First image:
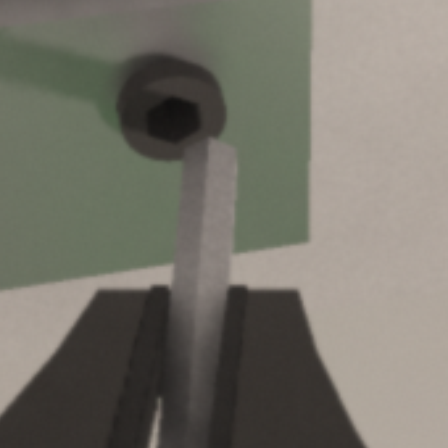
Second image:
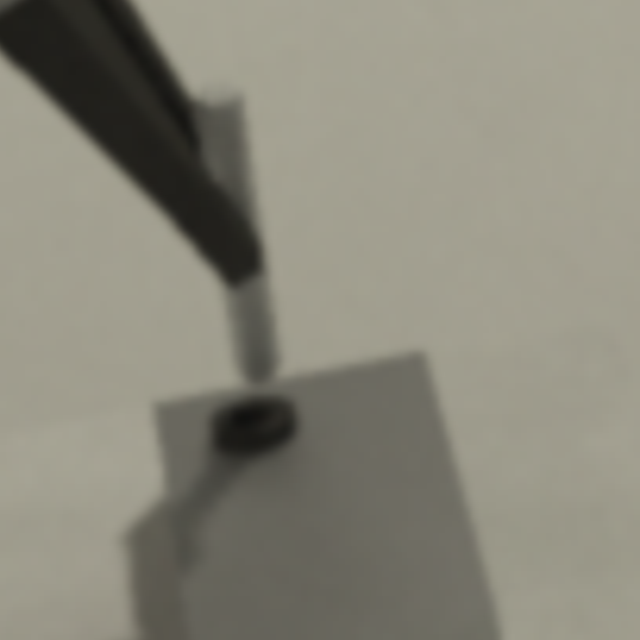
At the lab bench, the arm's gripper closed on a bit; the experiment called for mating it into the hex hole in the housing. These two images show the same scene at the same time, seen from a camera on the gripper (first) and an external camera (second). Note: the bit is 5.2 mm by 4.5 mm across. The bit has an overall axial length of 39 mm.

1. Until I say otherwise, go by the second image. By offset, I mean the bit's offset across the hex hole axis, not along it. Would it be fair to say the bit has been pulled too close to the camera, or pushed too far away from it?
pushed
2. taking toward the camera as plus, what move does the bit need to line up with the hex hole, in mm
+2.6 mm
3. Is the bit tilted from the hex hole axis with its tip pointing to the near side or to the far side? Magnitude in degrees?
Far side, 13°
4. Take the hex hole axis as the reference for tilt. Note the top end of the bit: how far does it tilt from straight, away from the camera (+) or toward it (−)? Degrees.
-13°
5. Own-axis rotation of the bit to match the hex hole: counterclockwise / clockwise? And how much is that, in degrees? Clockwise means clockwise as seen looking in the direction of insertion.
0°
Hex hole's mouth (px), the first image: (174, 120)
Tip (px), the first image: (211, 157)
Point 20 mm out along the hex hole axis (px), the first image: (213, 276)
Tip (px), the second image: (259, 371)
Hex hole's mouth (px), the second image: (252, 415)
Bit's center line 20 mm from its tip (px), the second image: (238, 230)
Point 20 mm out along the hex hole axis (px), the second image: (228, 254)
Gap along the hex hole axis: 4.0 mm
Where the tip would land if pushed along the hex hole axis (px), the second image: (263, 402)
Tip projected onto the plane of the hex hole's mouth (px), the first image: (203, 129)
